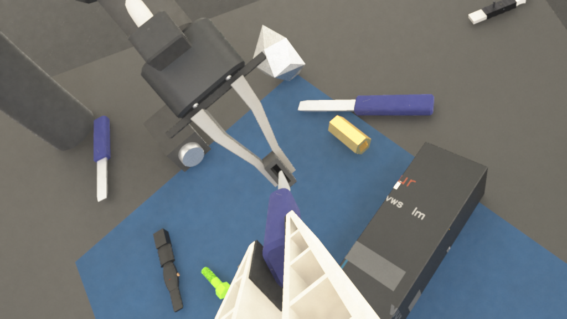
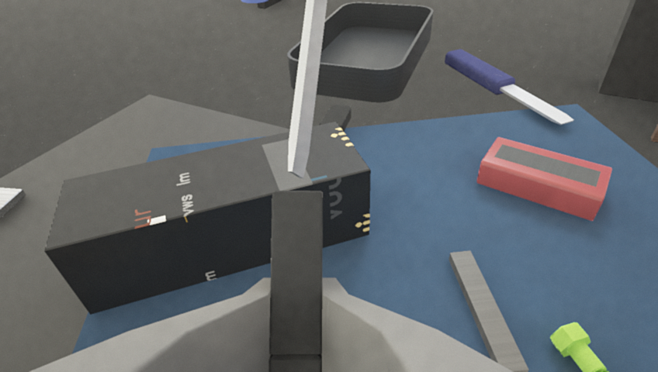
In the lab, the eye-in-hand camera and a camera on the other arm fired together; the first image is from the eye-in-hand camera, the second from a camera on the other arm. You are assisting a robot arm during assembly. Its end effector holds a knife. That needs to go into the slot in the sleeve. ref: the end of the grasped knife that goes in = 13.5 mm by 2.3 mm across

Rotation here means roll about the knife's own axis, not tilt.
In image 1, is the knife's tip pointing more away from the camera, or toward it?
away
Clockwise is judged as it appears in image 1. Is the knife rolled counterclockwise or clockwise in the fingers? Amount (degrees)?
clockwise, 15.4 degrees
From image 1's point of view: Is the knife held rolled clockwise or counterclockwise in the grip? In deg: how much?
clockwise, 15.4 degrees
